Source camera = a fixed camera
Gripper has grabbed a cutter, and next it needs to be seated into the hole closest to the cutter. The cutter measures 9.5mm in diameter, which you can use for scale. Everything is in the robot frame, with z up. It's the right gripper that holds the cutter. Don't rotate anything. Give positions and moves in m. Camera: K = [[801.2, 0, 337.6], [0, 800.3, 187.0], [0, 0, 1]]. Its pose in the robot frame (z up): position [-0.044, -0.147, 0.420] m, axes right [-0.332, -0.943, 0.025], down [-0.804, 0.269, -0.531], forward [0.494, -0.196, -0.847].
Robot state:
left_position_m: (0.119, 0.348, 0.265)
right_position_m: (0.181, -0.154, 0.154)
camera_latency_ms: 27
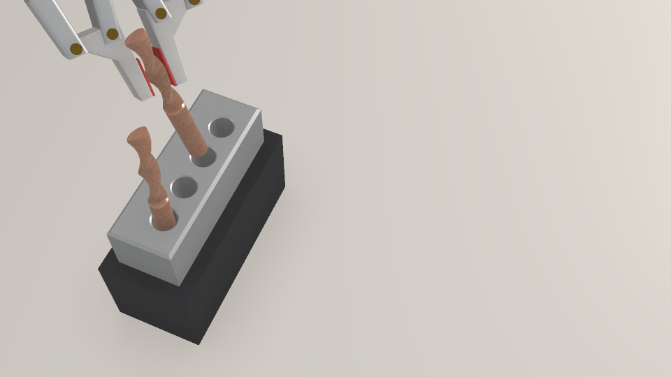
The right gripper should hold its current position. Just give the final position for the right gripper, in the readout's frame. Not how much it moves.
(0.181, -0.154, 0.154)
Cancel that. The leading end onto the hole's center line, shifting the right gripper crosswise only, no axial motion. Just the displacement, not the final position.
(0.004, -0.002, 0.000)
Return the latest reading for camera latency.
27 ms
